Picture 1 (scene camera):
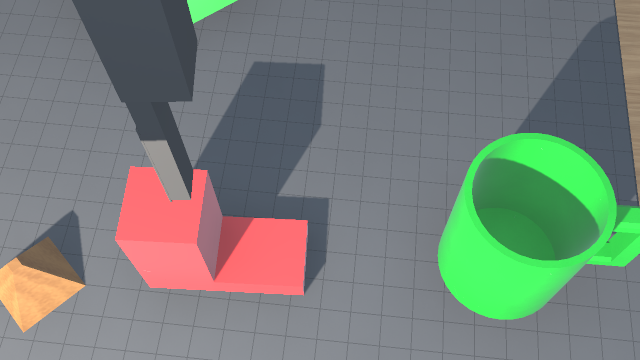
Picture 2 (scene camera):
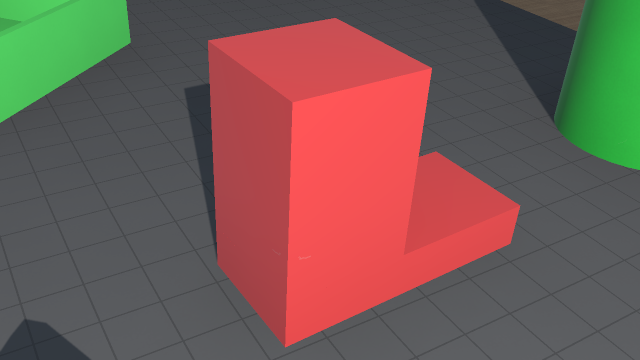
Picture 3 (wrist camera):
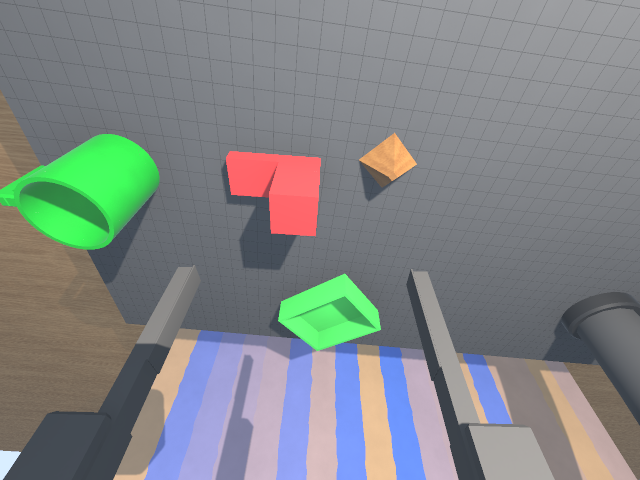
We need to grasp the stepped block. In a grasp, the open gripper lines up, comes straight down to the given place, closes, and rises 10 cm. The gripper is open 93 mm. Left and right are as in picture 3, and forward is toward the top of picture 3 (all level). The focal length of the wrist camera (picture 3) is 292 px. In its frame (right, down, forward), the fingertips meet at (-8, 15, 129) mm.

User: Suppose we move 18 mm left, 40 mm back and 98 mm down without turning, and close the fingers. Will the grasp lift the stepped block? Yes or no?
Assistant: No

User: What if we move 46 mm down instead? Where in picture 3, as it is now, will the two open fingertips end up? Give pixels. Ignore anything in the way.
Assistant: (227, 212) and (392, 215)

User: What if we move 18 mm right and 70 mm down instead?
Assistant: (265, 191) and (415, 193)

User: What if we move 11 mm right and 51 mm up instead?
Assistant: (177, 394) and (480, 403)

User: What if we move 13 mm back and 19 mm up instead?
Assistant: (191, 326) and (411, 331)
